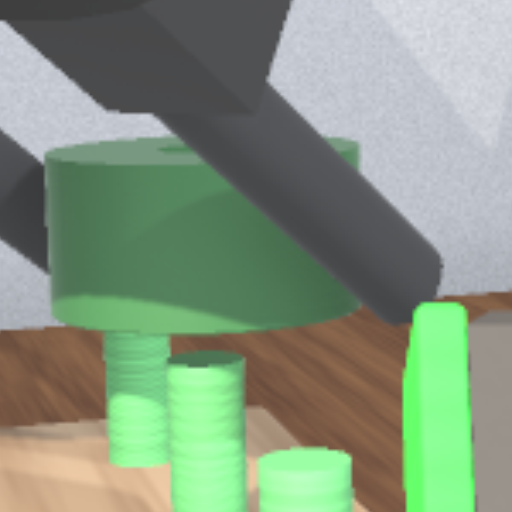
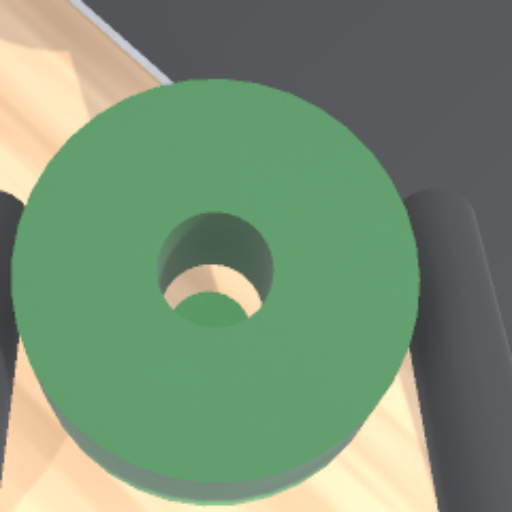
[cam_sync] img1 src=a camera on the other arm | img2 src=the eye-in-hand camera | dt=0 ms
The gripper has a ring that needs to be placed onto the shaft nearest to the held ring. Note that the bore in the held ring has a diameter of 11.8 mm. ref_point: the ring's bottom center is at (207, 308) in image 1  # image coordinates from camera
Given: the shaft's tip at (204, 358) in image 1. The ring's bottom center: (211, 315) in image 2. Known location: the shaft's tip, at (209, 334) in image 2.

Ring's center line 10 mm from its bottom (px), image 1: (204, 232)
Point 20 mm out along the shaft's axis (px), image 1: (199, 207)
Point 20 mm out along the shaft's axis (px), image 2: (214, 298)
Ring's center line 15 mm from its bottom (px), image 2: (214, 283)
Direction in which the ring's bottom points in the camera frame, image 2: [0.00, 0.43, 0.90]
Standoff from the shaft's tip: 7 mm
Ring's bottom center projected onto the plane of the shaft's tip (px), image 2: (209, 326)
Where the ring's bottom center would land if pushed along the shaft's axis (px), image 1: (208, 357)

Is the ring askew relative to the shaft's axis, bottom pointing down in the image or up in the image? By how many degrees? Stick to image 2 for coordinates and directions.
1° down

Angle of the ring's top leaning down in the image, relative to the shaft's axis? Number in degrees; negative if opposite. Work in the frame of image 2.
-1

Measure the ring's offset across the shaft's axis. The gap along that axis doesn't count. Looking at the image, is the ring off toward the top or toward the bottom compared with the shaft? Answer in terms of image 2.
It's off toward the top of the image.

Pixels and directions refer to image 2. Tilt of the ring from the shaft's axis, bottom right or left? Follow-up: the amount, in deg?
1° right

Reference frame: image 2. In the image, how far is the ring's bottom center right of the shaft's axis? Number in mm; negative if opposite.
0
